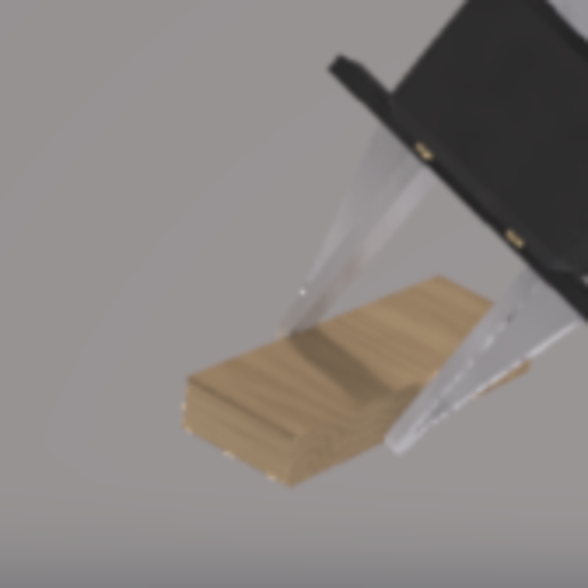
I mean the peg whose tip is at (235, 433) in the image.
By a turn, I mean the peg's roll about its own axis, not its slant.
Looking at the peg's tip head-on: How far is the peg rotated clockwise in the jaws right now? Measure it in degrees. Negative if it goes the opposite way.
-19
